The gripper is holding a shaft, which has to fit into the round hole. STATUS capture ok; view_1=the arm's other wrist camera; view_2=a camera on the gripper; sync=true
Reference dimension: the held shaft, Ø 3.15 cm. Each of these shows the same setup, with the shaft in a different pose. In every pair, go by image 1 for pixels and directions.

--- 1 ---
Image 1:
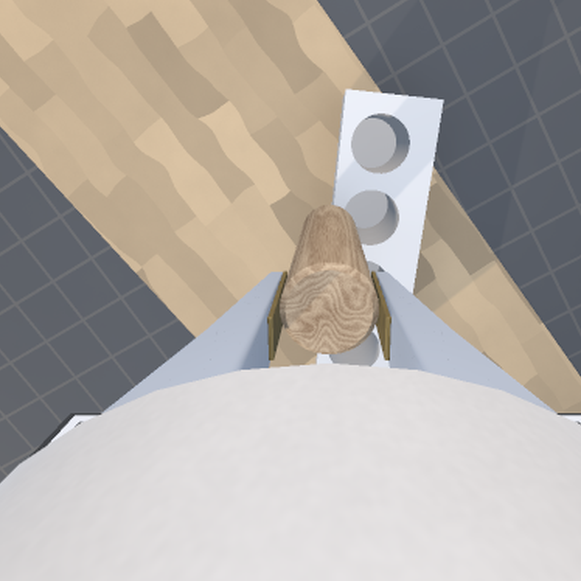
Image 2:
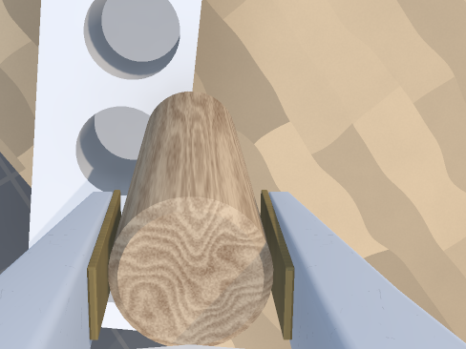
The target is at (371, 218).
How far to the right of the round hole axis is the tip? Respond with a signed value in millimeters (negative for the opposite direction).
-24.7

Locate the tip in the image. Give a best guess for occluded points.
(329, 230)

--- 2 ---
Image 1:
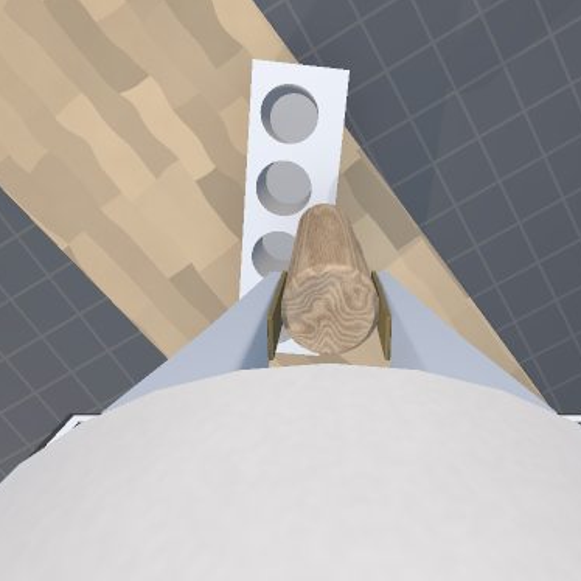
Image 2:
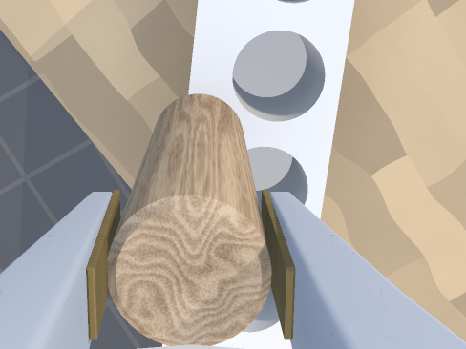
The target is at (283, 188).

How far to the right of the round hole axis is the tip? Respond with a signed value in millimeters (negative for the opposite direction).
24.2

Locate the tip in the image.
(324, 229)

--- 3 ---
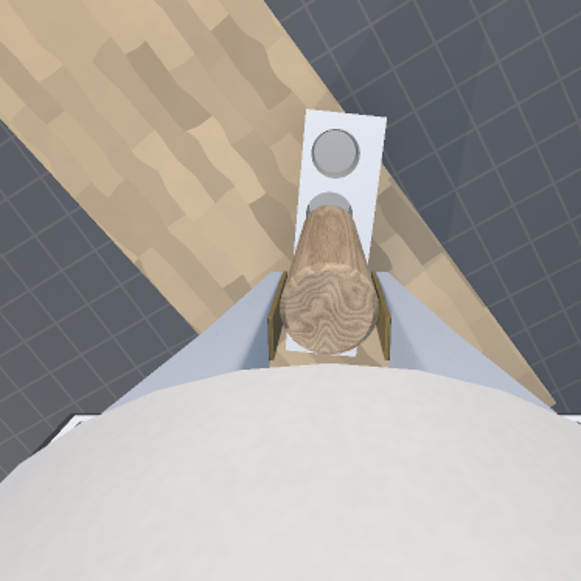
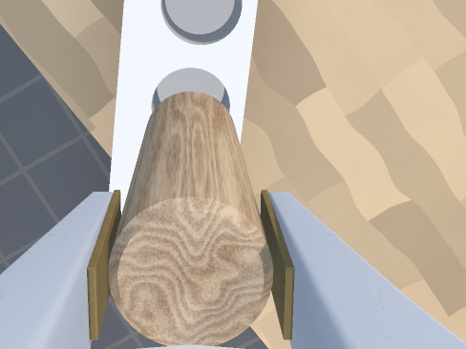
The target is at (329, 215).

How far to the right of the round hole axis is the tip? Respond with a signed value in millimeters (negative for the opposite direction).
0.0

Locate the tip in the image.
(329, 230)

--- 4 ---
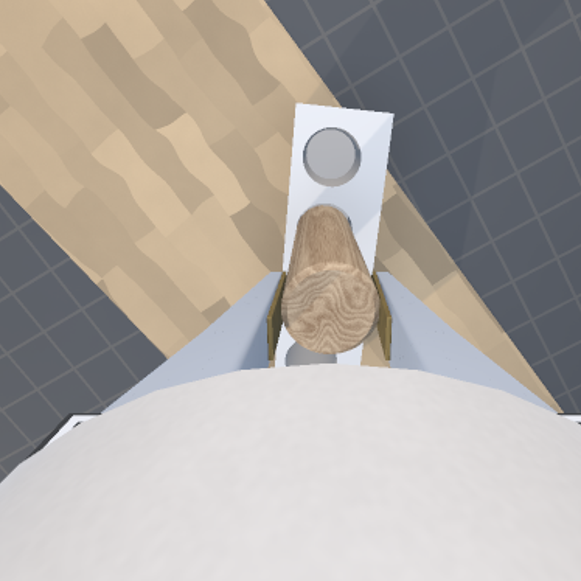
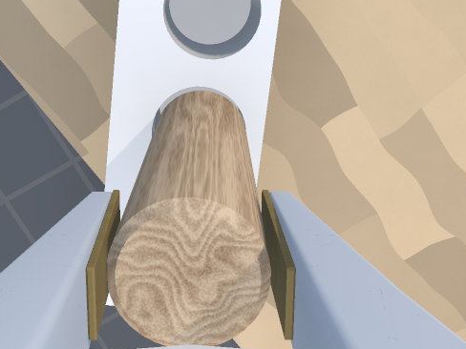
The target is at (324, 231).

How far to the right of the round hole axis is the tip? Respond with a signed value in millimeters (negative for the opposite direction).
-0.7

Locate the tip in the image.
(323, 231)

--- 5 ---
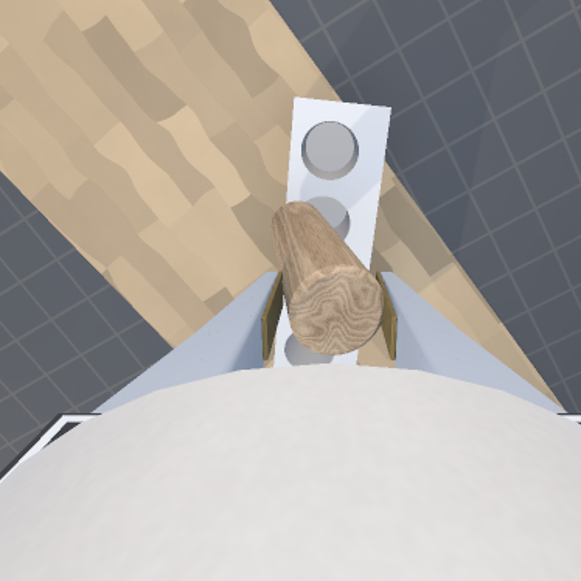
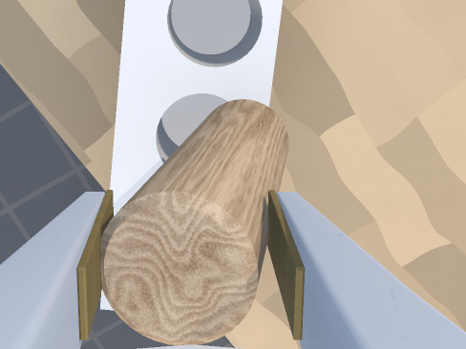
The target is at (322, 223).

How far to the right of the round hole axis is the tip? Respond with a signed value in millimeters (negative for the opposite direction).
-14.8

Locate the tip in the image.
(297, 226)
